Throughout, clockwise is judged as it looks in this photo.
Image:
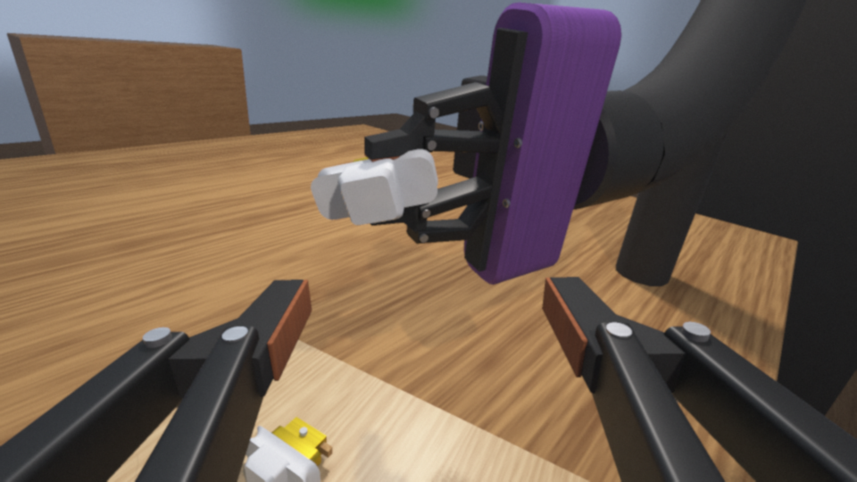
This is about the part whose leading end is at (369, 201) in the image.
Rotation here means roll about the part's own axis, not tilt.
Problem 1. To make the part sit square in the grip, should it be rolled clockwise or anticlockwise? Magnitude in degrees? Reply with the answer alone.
Clockwise, 17°
